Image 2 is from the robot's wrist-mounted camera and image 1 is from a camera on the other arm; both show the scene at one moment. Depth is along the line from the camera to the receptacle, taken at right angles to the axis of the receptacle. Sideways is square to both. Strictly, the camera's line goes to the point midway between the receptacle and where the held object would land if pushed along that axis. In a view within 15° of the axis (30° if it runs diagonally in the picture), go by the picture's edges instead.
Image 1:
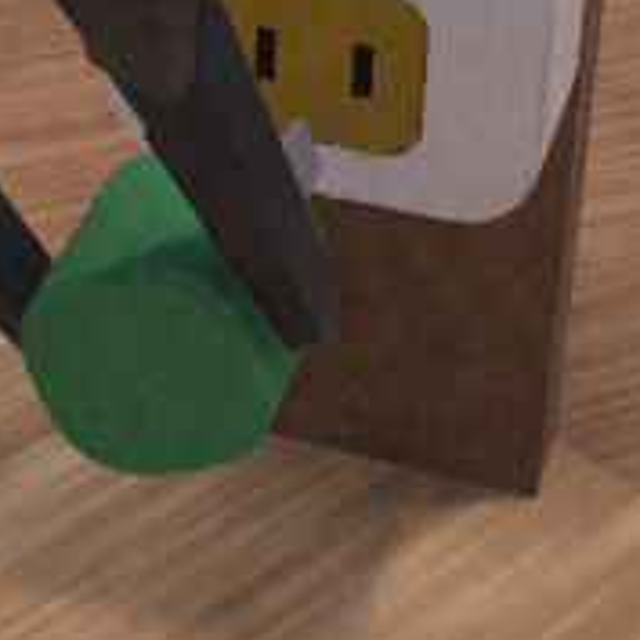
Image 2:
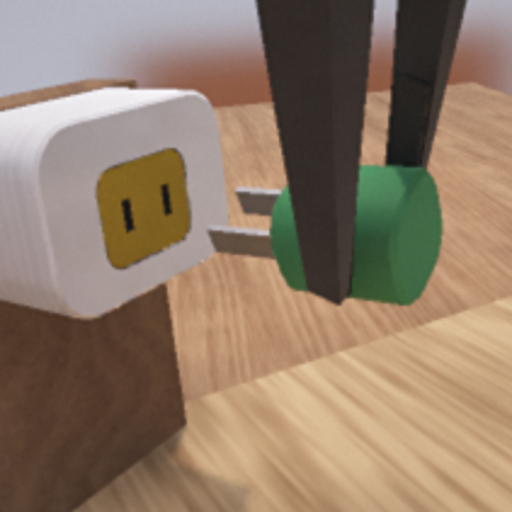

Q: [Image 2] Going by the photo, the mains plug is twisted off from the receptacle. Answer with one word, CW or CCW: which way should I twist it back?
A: CW
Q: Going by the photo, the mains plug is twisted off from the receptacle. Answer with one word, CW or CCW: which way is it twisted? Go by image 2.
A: CCW
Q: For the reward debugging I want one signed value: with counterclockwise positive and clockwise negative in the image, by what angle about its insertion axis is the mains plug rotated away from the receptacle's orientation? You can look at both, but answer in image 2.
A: 22°
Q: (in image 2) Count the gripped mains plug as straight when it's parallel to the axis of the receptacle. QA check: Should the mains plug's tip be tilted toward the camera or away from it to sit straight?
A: The tip should be tilted 3° away from the camera.
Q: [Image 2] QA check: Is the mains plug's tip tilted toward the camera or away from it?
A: The tip is tilted 3° toward the camera.
